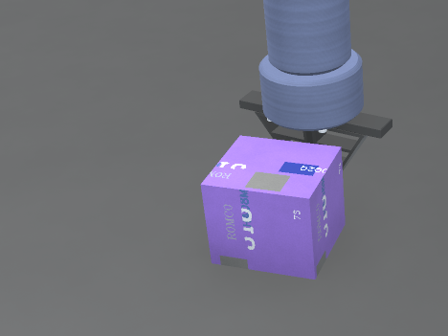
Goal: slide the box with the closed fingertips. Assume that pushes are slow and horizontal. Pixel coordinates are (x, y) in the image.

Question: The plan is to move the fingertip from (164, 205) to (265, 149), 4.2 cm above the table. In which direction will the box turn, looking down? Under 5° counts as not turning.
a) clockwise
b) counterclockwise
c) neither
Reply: a
